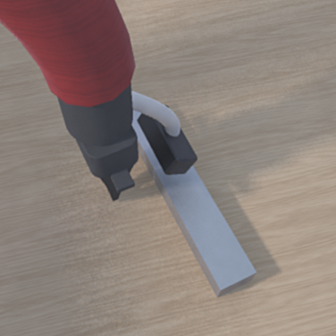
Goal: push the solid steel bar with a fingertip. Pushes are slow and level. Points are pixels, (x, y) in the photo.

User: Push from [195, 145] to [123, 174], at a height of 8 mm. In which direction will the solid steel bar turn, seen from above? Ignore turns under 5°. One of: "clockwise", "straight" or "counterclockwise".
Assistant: counterclockwise
